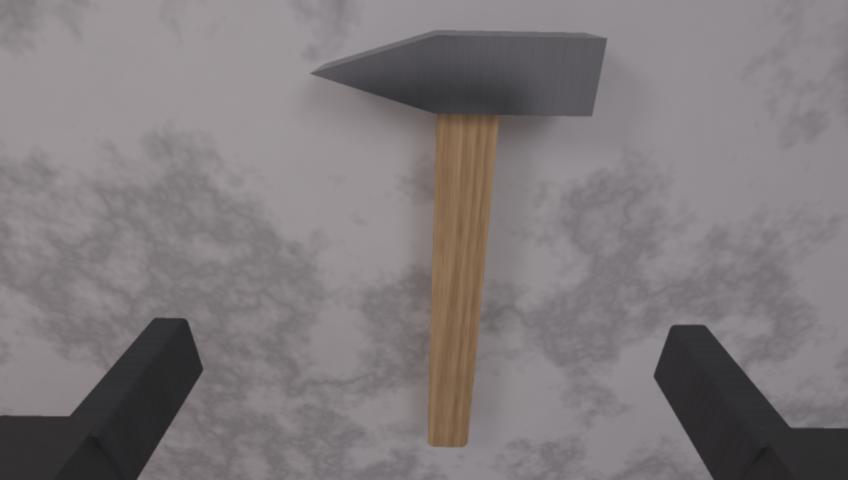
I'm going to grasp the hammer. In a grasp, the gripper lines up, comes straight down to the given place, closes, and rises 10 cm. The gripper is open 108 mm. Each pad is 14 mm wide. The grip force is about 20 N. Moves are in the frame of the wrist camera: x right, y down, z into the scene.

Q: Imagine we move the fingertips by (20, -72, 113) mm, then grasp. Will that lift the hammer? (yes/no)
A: yes

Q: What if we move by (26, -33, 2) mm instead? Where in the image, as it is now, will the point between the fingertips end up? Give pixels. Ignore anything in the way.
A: (536, 208)

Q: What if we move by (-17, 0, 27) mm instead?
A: (369, 325)

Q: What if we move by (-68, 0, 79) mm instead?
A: (261, 302)

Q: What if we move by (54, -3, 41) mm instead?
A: (593, 307)
